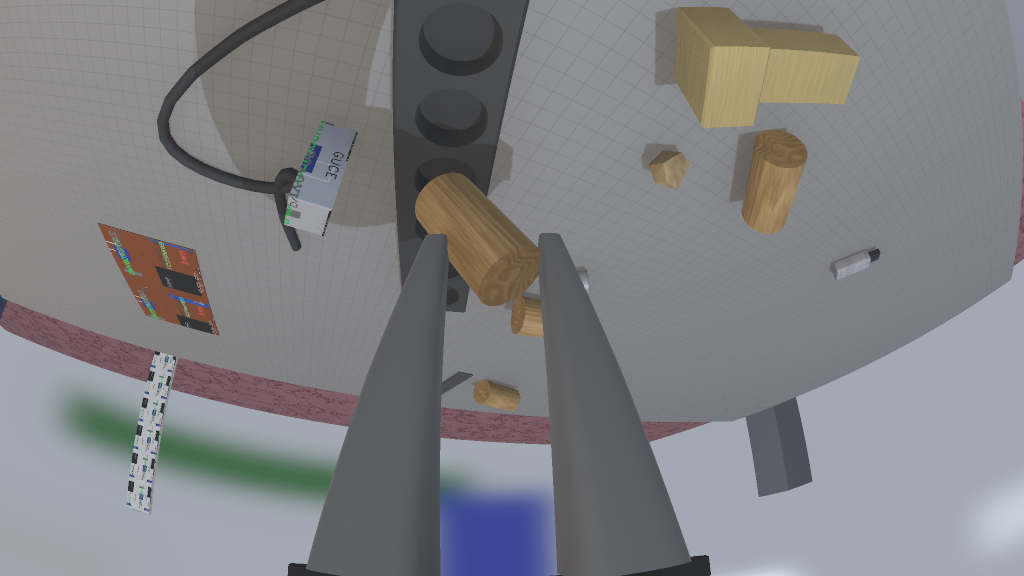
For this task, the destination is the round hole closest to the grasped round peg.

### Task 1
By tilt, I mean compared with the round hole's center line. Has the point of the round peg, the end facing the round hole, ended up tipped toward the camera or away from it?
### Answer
Away from it
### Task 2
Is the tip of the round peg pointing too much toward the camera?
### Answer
No
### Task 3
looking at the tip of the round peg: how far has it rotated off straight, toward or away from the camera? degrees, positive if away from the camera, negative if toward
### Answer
+13°
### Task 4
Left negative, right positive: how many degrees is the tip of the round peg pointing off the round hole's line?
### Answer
-31°
